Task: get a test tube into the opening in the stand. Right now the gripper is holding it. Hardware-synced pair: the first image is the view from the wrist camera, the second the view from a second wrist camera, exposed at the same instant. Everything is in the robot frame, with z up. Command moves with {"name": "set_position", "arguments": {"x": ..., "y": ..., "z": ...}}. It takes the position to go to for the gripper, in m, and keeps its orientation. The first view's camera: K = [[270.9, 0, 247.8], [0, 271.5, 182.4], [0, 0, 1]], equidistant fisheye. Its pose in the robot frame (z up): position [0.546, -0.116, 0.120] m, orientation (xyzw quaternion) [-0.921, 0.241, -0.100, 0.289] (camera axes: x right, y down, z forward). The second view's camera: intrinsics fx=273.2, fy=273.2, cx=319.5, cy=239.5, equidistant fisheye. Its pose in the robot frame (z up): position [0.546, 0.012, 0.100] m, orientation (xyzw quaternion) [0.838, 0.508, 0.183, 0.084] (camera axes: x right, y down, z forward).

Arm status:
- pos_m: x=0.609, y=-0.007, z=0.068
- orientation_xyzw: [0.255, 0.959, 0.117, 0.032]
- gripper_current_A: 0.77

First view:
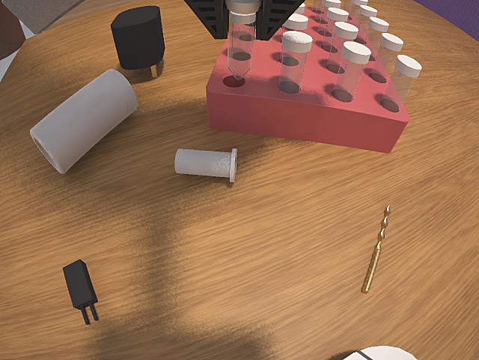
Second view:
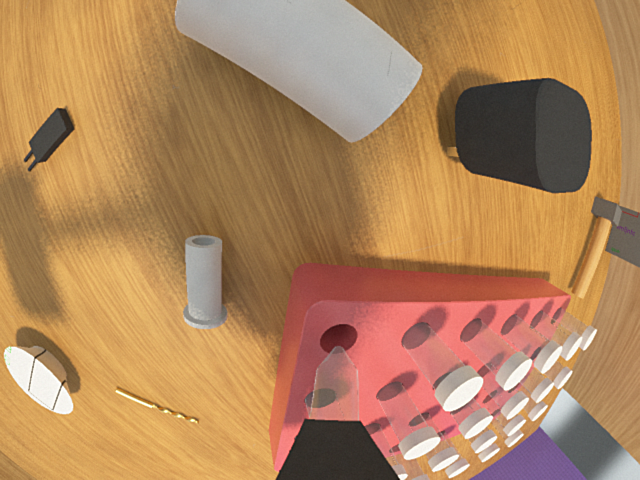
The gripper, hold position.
{"name": "set_position", "arguments": {"x": 0.609, "y": -0.007, "z": 0.068}}
